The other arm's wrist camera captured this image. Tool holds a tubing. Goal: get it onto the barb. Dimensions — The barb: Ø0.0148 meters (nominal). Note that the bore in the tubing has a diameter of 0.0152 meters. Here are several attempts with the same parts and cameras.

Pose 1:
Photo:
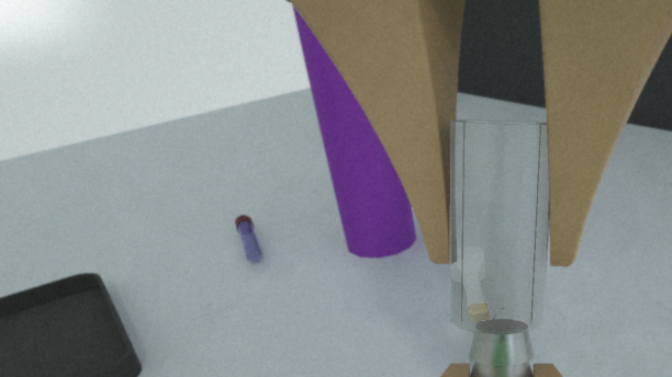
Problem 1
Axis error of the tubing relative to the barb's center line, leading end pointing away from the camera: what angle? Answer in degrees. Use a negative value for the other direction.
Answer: 1

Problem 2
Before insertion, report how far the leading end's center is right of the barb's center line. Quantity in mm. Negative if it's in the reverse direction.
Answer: -1.1

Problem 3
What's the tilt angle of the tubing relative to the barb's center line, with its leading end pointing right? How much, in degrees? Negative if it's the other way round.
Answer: -2

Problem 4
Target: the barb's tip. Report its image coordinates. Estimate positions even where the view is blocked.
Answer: (501, 326)

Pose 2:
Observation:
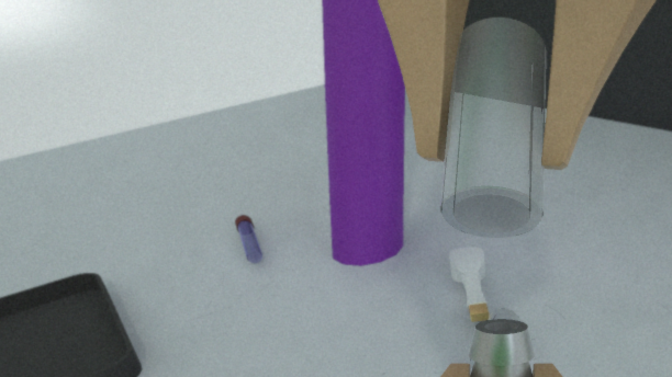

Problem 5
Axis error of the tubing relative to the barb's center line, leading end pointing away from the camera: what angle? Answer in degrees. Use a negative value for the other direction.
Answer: -35

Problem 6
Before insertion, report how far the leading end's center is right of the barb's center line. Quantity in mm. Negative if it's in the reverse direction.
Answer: -2.0

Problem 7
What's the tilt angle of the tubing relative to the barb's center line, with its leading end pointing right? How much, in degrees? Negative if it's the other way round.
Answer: -3

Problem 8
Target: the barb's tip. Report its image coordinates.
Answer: (501, 326)

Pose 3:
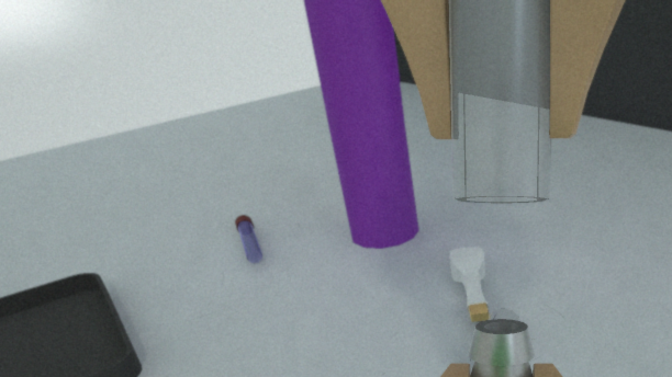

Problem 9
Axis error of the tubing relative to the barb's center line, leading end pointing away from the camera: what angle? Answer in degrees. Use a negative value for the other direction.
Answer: 0

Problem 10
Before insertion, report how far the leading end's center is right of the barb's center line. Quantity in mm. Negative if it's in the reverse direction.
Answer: 0.0

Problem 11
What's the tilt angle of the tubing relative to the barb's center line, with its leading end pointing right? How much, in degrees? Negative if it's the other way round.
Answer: 0

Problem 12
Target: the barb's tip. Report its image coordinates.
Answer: (501, 326)

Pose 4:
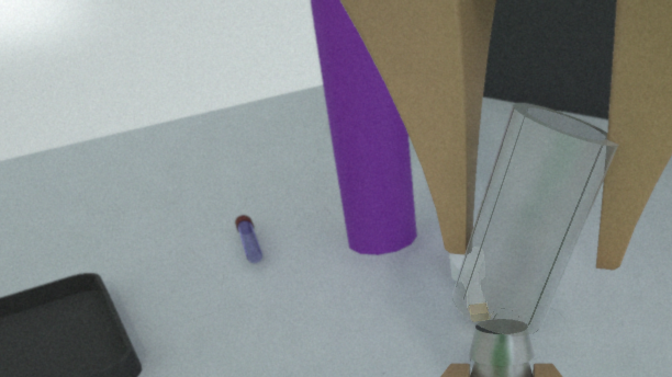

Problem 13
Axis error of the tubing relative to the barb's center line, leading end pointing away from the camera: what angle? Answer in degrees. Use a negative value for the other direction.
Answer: 15

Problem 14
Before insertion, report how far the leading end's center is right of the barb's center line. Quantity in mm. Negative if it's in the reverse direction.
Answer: -0.8

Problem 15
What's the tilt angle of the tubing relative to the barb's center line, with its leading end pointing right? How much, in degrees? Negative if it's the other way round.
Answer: -18

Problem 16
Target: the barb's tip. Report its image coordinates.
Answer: (501, 326)

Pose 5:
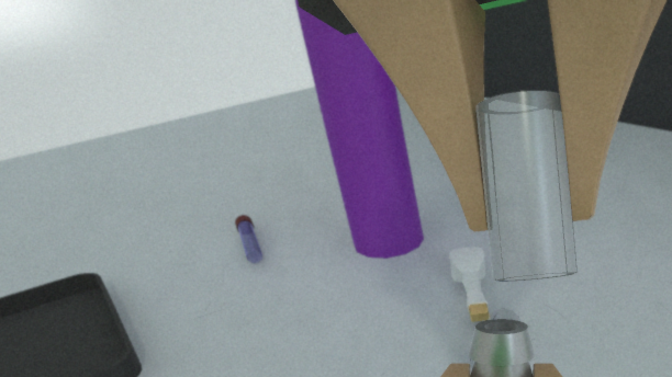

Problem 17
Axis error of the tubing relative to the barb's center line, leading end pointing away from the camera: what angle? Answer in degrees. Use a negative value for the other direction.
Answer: -9

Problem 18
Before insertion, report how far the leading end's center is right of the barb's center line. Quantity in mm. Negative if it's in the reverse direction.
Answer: 7.7

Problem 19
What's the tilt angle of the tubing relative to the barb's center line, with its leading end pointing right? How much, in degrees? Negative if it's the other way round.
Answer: 6

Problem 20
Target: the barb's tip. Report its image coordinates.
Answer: (501, 326)

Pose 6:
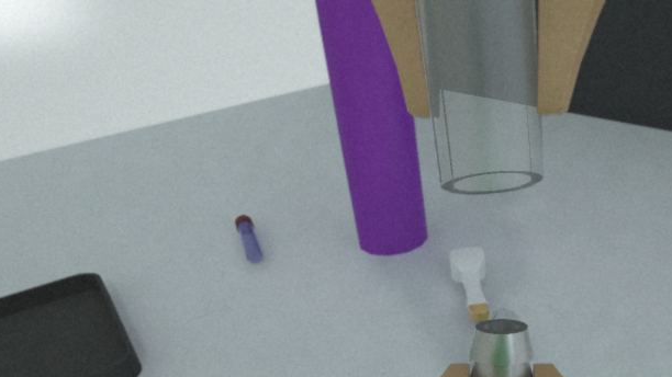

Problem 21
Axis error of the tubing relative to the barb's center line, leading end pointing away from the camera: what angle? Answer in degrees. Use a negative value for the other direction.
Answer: 10

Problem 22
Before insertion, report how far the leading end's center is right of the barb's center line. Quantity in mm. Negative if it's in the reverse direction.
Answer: -1.8

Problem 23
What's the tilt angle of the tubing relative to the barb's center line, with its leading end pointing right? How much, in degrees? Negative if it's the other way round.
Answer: 5

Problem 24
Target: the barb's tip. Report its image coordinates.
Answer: (501, 326)

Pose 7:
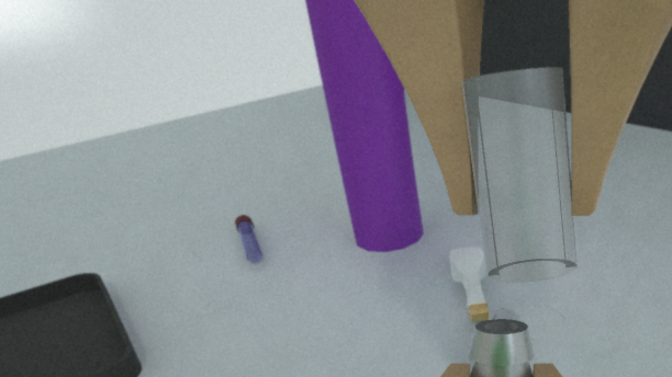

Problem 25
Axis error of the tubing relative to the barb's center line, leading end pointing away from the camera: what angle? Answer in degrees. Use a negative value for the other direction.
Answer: 3

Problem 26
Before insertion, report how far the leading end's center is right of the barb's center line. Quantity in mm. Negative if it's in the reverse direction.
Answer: 6.6

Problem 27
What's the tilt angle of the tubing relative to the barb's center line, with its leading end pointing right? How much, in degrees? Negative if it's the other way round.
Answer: 7

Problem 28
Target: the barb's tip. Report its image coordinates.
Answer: (501, 326)
